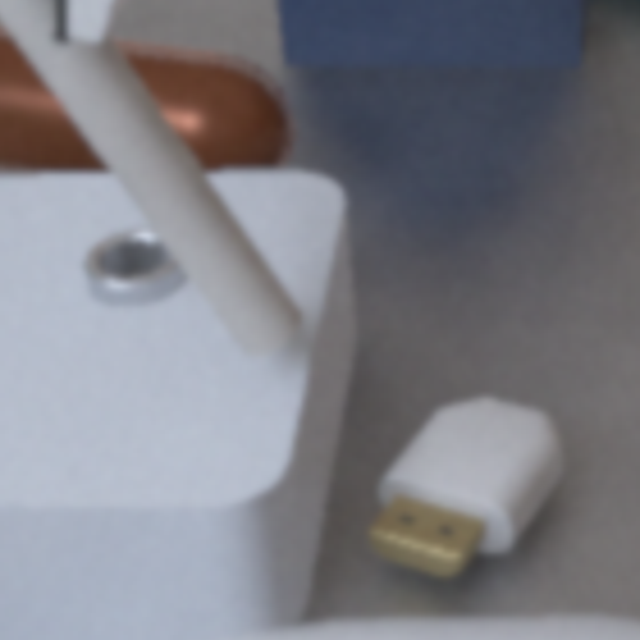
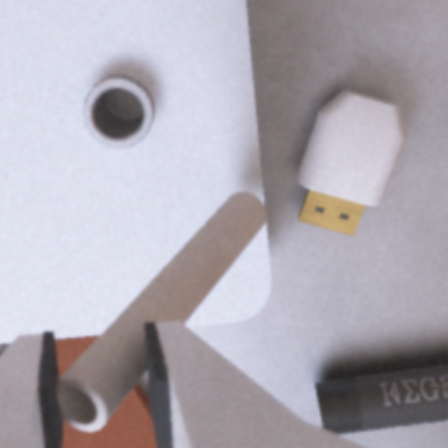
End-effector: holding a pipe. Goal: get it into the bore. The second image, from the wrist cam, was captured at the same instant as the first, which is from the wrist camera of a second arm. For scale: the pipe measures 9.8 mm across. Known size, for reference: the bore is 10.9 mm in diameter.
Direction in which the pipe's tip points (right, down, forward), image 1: [0.47, 0.73, 0.50]
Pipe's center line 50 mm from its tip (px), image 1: (77, 58)
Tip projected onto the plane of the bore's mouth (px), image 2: (244, 208)
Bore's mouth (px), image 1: (133, 255)
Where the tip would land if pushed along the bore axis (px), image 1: (273, 349)

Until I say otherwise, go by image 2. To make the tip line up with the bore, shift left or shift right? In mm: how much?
Left, 28.0 mm
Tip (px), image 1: (271, 330)
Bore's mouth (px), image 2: (117, 114)

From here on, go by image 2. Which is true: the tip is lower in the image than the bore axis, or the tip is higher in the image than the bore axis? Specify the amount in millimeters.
Lower, 20.0 mm

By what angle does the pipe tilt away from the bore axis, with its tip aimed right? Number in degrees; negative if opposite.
22

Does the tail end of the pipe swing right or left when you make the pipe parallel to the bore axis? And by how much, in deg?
Right, 22°
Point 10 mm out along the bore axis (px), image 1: (125, 198)
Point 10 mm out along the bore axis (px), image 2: (112, 123)
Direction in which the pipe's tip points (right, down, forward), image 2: [0.47, -0.46, 0.75]

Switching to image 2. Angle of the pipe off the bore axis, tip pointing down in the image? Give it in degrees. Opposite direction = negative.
-9

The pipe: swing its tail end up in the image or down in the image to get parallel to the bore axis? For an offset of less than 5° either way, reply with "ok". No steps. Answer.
Up
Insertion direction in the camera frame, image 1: [0.08, 0.86, 0.50]
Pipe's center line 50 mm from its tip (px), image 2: (141, 332)
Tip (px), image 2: (245, 212)

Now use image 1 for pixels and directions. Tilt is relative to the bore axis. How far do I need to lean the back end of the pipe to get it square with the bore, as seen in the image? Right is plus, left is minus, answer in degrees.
24°

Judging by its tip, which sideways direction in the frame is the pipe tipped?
Right
